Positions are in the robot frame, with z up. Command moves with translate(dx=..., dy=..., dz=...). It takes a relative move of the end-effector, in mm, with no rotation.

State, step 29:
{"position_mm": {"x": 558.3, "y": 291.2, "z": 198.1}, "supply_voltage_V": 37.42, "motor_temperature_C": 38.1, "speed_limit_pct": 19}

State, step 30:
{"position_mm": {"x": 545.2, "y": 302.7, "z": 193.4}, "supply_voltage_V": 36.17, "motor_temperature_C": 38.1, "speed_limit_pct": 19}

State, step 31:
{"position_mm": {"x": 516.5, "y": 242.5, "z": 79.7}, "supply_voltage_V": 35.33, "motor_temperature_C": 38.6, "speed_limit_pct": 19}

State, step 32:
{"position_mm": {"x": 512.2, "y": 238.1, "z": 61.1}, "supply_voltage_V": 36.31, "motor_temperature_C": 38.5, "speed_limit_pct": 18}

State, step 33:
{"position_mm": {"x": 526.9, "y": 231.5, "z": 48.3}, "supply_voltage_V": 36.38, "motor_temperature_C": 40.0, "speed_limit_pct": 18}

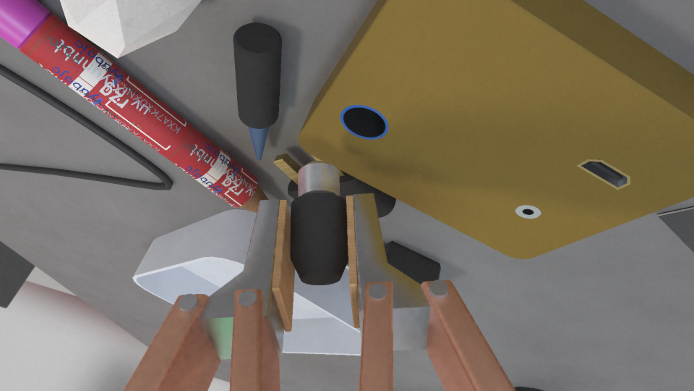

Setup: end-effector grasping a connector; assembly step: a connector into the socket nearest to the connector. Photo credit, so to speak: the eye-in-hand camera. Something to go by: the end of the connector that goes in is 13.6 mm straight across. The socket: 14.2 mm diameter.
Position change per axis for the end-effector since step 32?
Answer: {"x": 14.7, "y": -6.6, "z": -12.8}
